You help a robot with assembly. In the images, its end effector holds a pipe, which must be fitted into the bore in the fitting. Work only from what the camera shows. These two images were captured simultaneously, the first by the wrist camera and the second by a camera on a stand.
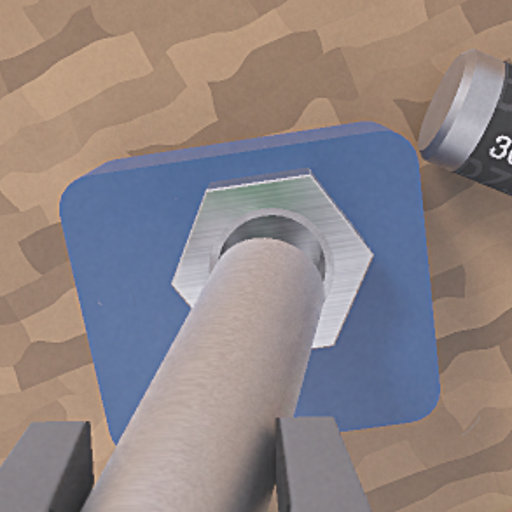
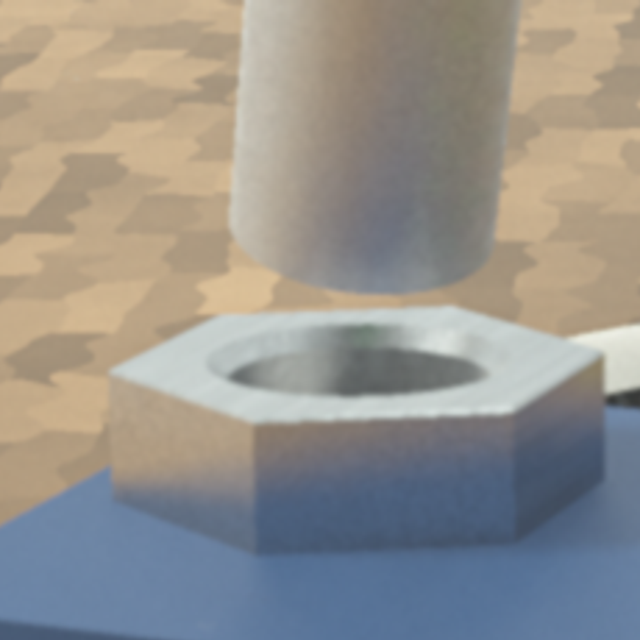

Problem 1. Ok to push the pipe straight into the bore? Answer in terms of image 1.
Not yet. Tilt the pipe's tail end 11° right and 13° toward the top of the picture, pivoting on its tip. Shift the pipe 0.9 mm right and 1.3 mm toward the top of the picture. Then push it straight in.
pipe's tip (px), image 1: [267, 290]
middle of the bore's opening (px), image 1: [271, 270]
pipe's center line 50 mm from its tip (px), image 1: [212, 428]
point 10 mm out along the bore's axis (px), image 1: [271, 281]
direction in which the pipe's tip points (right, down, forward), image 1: [0.19, -0.50, 0.85]
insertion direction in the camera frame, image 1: [0.00, -0.29, 0.96]
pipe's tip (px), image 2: [362, 229]
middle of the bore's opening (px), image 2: [358, 359]
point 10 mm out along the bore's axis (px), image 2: [357, 259]
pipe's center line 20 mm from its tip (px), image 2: [379, 42]
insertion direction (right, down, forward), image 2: [0.01, 0.94, 0.34]
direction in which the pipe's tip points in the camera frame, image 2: [-0.09, 0.80, 0.59]
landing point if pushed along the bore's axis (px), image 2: [364, 362]
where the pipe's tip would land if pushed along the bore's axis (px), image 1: [267, 275]
